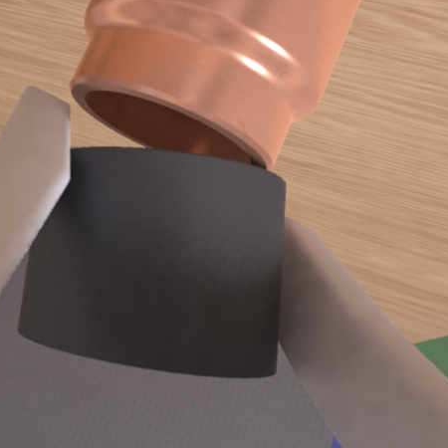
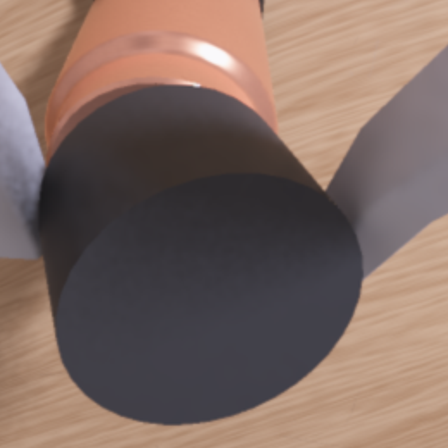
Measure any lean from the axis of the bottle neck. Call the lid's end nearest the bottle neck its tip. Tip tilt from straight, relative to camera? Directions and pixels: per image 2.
7.6° away from the camera.
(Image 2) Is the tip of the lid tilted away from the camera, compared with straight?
Yes
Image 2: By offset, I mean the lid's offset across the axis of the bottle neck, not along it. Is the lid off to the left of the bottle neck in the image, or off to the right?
It's off to the right.
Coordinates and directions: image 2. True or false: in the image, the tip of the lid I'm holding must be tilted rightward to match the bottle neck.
True
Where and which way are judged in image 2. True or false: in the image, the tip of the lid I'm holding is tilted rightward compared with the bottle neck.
False
